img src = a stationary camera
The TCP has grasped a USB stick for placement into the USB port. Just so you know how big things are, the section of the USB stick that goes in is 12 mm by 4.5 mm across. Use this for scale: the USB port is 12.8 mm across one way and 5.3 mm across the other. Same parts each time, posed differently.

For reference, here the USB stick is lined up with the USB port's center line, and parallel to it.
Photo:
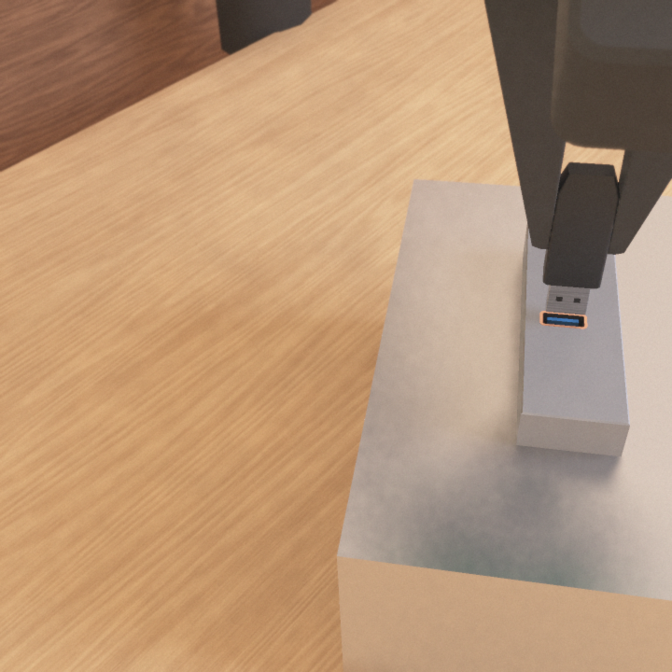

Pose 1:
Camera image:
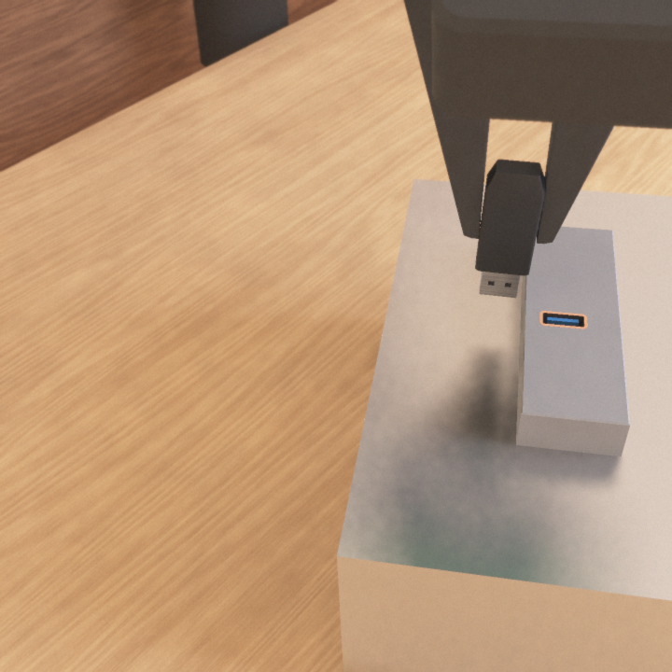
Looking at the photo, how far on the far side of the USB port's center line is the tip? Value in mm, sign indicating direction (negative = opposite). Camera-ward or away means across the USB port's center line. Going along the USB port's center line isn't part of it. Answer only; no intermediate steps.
8.4
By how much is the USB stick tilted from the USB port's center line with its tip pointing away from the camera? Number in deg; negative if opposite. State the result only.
6
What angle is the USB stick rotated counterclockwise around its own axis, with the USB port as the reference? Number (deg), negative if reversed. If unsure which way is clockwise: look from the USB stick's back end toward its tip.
0
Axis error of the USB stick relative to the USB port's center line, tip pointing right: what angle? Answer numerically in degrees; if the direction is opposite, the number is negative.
-2
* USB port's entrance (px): [563, 319]

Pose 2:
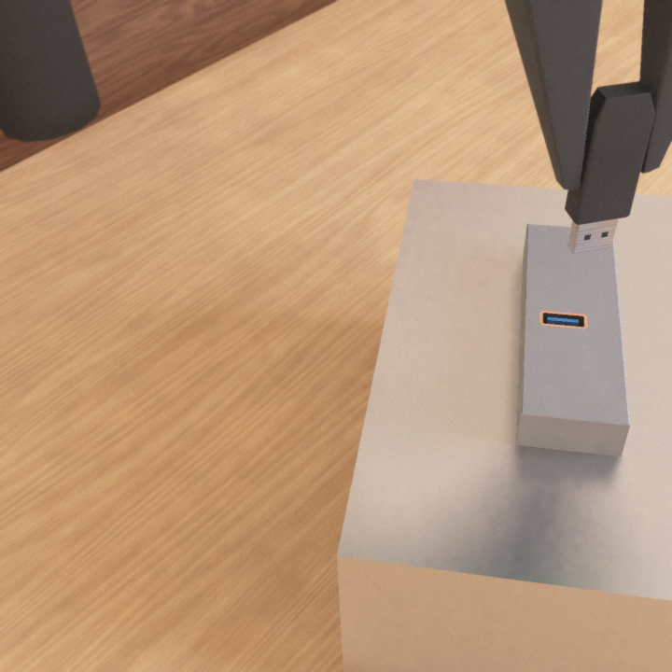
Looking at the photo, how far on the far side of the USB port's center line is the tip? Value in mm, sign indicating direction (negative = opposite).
1.9
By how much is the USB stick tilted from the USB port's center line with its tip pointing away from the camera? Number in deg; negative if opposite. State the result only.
0
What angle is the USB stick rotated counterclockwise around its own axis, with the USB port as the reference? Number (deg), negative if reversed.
23
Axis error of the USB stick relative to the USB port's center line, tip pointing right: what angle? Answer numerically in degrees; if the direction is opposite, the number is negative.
-1
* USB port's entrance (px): [563, 319]

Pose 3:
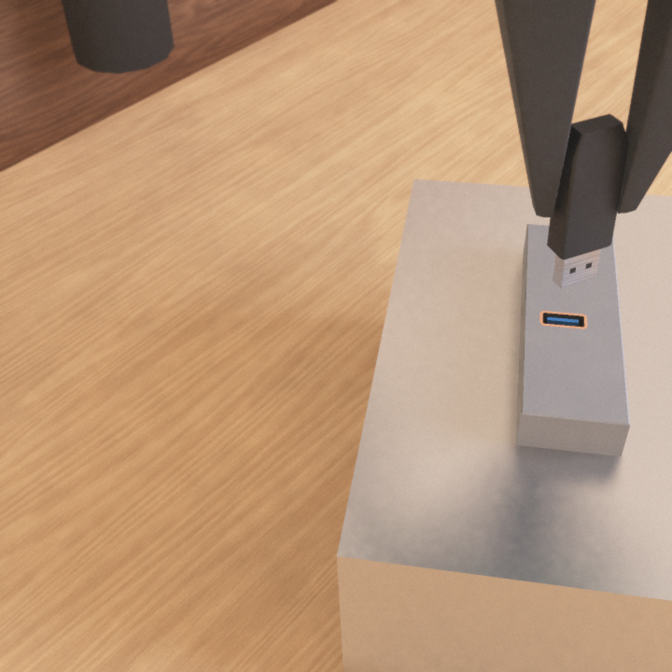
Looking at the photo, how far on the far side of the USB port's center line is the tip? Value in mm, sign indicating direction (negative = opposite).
-5.5
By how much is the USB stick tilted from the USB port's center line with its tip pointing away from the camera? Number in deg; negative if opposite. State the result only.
-1
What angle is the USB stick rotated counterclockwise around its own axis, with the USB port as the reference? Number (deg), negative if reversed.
31
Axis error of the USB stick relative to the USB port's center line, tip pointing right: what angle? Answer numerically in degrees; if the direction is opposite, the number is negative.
2
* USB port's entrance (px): [563, 319]

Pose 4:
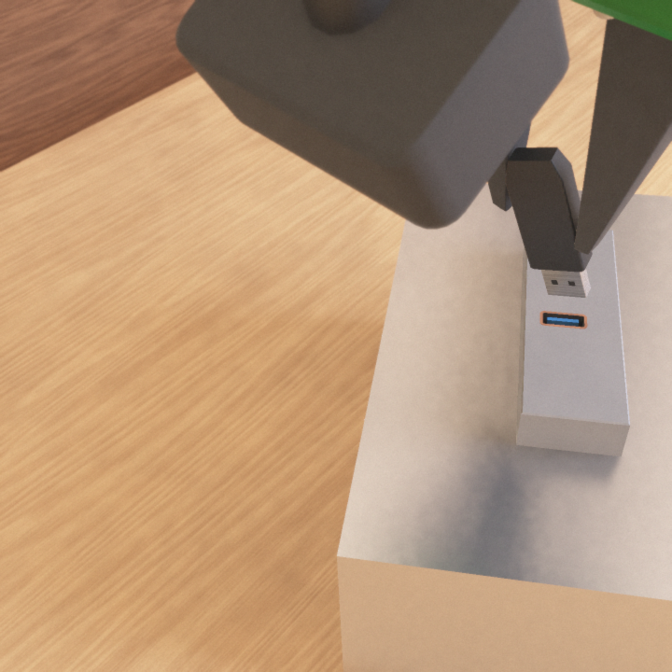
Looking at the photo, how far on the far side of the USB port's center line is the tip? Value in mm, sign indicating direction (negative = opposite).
-2.6
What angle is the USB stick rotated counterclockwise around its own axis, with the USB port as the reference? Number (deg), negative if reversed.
-20
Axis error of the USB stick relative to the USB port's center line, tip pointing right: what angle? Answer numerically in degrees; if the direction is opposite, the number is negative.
18
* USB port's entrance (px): [563, 319]
